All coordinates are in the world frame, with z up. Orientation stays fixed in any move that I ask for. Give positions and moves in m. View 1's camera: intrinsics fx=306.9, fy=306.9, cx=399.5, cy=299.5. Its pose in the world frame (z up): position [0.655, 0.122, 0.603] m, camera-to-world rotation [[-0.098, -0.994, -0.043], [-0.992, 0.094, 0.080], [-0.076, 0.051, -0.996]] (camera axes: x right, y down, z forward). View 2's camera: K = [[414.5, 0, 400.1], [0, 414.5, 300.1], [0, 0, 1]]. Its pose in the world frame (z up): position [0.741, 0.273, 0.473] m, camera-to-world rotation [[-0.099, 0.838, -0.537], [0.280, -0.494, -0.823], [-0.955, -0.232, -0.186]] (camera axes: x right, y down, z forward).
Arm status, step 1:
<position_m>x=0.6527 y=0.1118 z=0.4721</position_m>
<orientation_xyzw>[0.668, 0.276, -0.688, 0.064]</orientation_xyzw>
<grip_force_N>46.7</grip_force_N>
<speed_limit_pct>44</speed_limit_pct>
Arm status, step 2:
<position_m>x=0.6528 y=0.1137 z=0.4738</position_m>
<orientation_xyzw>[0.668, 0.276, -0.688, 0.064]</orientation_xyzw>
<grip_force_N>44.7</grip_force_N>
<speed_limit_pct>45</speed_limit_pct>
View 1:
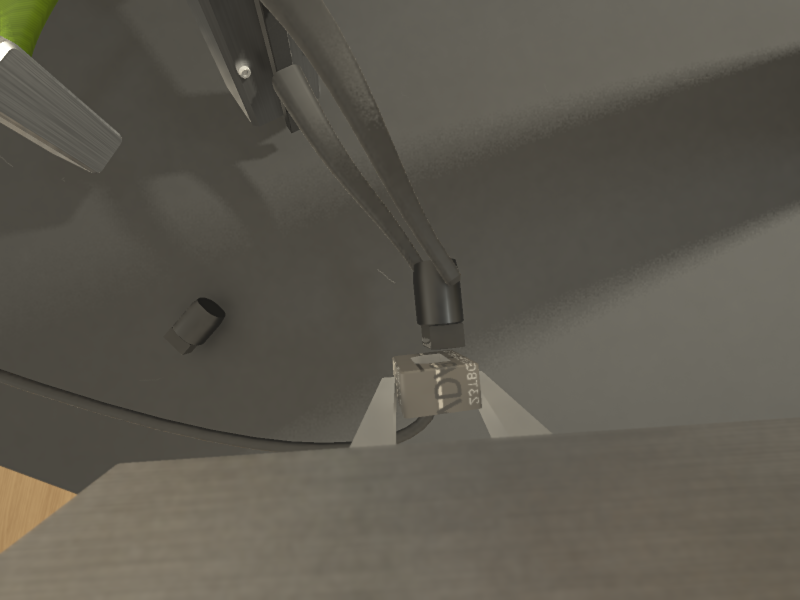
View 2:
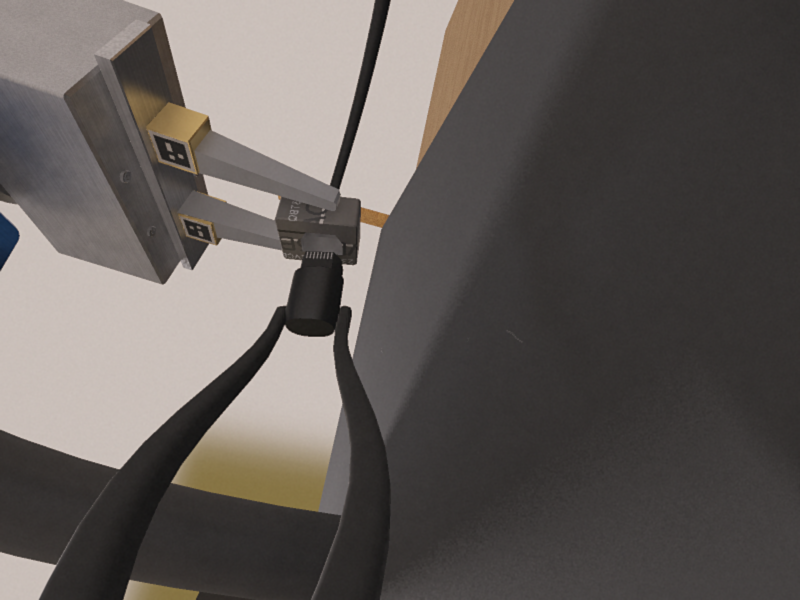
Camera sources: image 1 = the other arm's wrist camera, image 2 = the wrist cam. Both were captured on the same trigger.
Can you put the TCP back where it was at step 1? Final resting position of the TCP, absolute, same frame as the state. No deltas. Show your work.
Now at x=0.6528 y=0.1137 z=0.4738
Move by x=-0.0001 y=-0.0019 z=-0.0017
x: 0.6528 - 0.0001 = 0.6527
y: 0.1137 - 0.0019 = 0.1118
z: 0.4738 - 0.0017 = 0.4721
So: x=0.6527 y=0.1118 z=0.4721

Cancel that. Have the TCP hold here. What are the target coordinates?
x=0.6528 y=0.1137 z=0.4738
